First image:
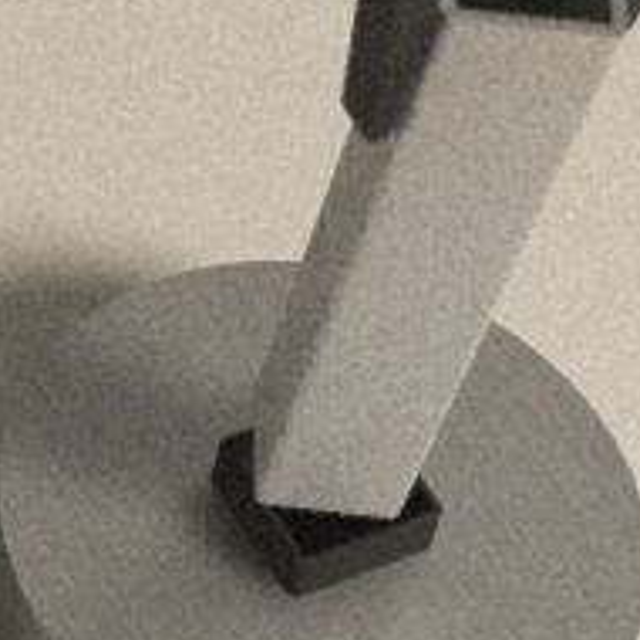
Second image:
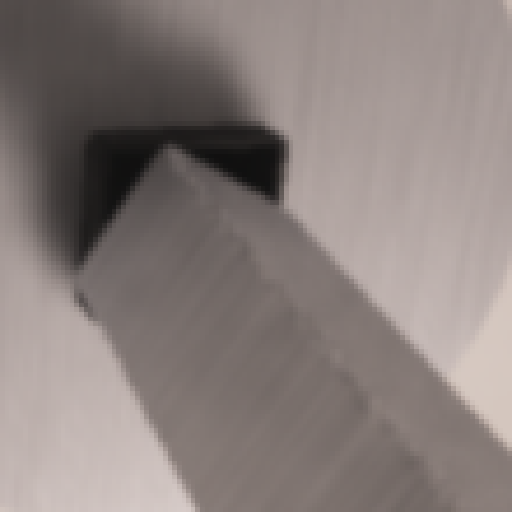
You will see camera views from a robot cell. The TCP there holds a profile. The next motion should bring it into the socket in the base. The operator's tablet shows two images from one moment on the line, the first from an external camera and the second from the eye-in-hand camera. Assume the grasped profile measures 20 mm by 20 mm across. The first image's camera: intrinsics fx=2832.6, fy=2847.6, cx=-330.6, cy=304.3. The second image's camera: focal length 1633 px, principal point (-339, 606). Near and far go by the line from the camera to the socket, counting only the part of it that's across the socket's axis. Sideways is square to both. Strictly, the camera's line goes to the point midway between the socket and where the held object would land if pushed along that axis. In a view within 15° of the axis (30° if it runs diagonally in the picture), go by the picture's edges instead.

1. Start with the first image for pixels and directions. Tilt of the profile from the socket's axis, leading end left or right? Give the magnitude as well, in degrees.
3° left
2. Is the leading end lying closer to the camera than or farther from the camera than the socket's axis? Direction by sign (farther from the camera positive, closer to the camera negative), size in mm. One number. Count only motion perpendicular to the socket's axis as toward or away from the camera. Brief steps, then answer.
The first image: leading end at (326, 448), socket at (330, 475)
The second image: leading end at (183, 250), socket at (187, 232)
Let g be the gap along the axis, d the offset away from the first image's camera, and s the offset to the right in the first image
s ≈ -1.6 mm
In the first image it looks 3.4 mm out along the axis: 0.62 g + 0.79 d = 3.4
In the second image it looks 1.9 mm across the axis (down is positive): -1.0 d + 0.08 s = 1.9
Solving: g = 8.1 mm, d = -2.0 mm
=> -2.0
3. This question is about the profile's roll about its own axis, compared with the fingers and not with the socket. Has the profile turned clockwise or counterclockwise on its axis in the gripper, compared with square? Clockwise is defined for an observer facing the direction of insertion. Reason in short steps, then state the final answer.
Across its leading end, its midline runs from (254, 440) to (397, 456)
Square in the fingers, that would run from (264, 471) to (387, 425)
So it's rolled about 30° clockwise
=> clockwise
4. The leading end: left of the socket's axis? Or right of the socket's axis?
left
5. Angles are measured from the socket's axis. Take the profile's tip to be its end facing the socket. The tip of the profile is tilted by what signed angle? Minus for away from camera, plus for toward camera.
-5°
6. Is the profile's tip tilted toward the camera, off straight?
No.
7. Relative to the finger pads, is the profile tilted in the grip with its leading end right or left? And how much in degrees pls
1° right
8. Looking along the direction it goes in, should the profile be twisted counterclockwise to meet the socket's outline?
Yes.
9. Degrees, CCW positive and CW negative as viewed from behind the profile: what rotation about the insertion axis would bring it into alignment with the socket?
30°
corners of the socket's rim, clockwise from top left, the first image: (227, 442), (355, 397), (435, 508), (304, 557)
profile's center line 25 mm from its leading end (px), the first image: (367, 351)
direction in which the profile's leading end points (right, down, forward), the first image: [-0.02, 0.56, 0.83]
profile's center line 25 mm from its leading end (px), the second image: (236, 325)
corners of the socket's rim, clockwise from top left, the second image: (109, 152), (280, 144), (261, 309), (98, 316)
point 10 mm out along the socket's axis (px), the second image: (209, 250)
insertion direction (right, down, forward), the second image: [0.02, -0.43, 0.90]
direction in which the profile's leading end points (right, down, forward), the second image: [0.03, -0.52, 0.85]
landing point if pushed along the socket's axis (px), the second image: (166, 235)
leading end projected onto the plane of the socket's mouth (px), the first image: (315, 482)
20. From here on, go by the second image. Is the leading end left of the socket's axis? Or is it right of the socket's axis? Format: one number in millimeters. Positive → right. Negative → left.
-2.6
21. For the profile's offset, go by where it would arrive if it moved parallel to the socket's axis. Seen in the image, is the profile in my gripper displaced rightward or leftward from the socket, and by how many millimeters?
Leftward, 2.6 mm
